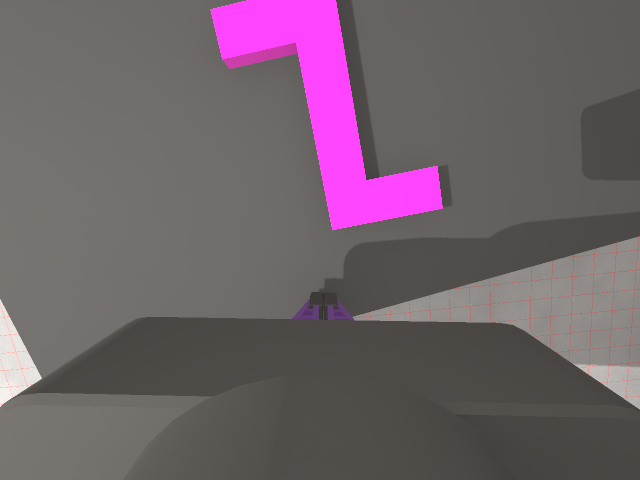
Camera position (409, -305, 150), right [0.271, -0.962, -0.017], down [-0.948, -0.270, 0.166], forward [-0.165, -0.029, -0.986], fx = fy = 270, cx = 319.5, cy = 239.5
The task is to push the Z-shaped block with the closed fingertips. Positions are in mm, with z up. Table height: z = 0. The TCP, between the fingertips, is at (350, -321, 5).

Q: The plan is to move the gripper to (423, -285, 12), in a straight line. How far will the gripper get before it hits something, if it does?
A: All the way
